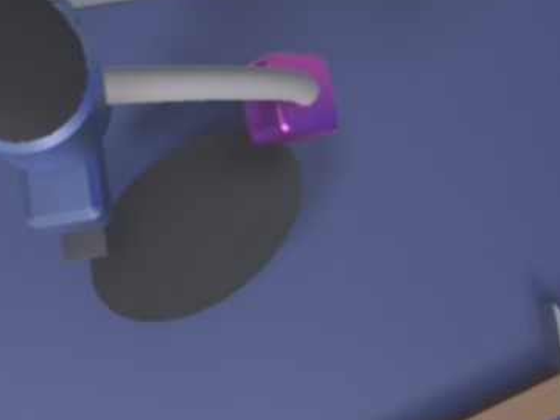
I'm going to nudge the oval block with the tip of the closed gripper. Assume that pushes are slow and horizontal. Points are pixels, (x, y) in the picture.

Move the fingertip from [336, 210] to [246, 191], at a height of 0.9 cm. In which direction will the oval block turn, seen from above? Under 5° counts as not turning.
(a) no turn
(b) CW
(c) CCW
c
